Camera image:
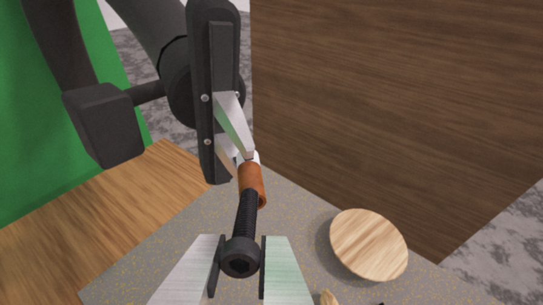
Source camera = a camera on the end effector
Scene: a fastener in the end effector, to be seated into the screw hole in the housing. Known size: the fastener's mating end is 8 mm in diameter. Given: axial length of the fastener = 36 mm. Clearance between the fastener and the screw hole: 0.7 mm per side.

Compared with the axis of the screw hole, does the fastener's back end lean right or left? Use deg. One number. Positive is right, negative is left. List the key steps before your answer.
Leading end at (249, 194)
30 mm back along its center line: (241, 250)
If it were straight, that would be at (257, 263)
The difference has a component of 14.2 px left
At about 3.08 px/mm, that's 14.2 / 3.08 = 4.6 mm
Its back end leans asin(4.6 / 30) = 9° that way, so its leading end points right
=> -9
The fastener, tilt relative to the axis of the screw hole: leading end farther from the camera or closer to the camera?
farther
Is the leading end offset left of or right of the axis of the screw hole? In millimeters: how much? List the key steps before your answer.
Leading end at (249, 194), screw hole at (253, 203)
Gap along the axis ≈ 1.2 mm
Pushed straight in, it lands at (249, 192)
Its miss has a component of 2.2 px left
Scale that way ≈ 2.23 px/mm
Offset = 2.2 / 2.23 = 1.0 mm
=> left, 1.0 mm
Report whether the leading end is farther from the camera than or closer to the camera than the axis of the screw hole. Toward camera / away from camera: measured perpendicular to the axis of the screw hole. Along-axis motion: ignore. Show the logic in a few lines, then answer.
Leading end at (249, 194), screw hole at (253, 203)
Gap along the axis ≈ 1.2 mm
Pushed straight in, it lands at (249, 192)
Its miss has a component of 10.9 px closer to the camera
Scale that way ≈ 1.41 px/mm
Offset = 10.9 / 1.41 = 7.7 mm
=> closer
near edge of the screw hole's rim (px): (252, 196)
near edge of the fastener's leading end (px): (249, 187)
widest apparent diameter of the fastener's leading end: 18 px
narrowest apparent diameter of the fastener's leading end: 14 px
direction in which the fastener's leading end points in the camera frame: [0.01, -0.43, 0.90]
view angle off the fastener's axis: 36°
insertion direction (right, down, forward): [-0.16, -0.64, 0.75]
